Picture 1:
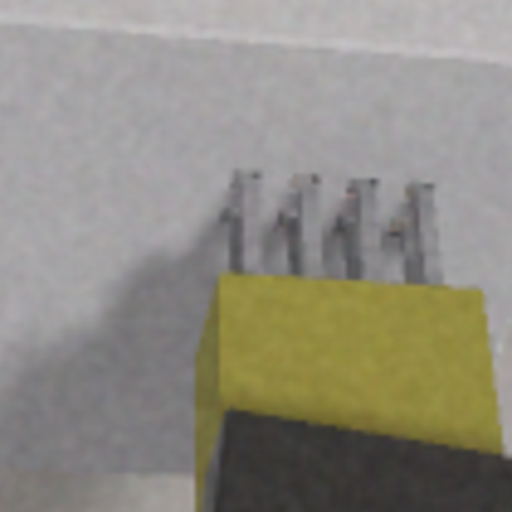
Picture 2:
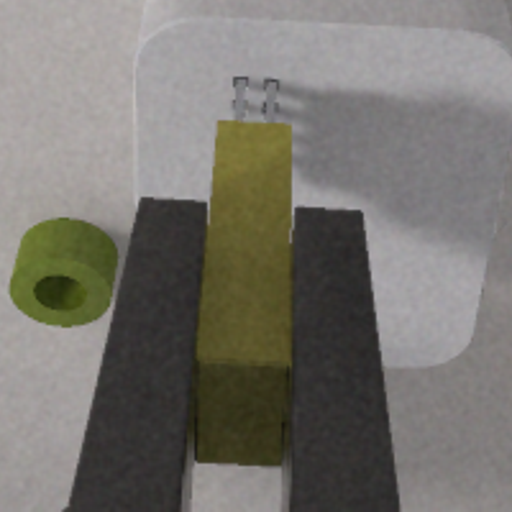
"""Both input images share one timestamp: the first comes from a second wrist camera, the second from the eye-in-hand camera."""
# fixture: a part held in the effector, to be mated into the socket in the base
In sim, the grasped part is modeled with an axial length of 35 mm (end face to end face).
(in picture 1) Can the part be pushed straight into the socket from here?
Yes. It's lined up and straight, so push it straight in.

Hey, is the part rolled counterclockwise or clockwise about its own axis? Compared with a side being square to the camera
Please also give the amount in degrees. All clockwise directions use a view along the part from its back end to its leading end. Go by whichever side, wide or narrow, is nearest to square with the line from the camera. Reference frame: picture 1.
13.8 degrees clockwise
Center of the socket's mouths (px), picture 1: (326, 205)
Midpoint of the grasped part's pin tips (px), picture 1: (330, 207)
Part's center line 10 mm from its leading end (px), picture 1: (340, 357)
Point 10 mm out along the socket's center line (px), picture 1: (337, 354)
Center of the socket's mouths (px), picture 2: (254, 118)
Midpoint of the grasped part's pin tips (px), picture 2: (254, 117)
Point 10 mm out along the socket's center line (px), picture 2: (251, 187)
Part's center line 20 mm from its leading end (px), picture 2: (247, 269)
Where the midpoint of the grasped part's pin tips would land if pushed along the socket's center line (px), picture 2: (254, 116)
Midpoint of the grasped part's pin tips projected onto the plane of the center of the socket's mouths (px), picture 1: (330, 205)

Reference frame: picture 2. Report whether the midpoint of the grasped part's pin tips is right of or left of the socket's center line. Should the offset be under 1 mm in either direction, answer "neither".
neither
